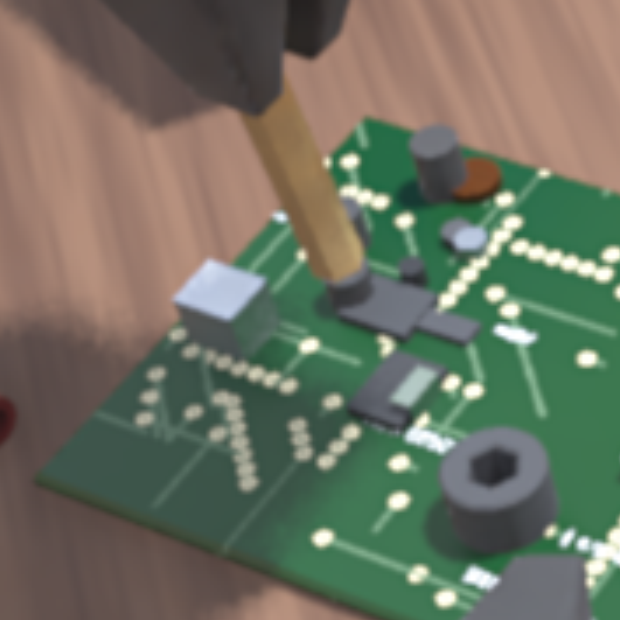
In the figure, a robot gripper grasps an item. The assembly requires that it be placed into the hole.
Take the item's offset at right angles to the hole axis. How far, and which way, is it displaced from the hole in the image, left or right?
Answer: 8.9 mm left

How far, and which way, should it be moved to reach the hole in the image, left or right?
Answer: 8.9 mm right

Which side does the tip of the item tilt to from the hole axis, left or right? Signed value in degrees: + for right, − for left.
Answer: +5

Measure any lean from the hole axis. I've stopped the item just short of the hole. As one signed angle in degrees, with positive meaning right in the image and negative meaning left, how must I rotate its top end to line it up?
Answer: 5°

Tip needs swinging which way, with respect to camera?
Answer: Away from the camera.

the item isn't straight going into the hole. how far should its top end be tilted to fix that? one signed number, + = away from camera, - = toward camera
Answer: -4°
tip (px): [339, 266]
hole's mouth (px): [492, 465]
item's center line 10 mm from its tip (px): [305, 190]
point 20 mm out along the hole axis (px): [454, 336]
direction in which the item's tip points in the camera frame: [0.21, 0.67, 0.72]
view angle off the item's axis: 53°

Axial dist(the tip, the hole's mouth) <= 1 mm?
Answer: no
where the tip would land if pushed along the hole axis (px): [407, 474]
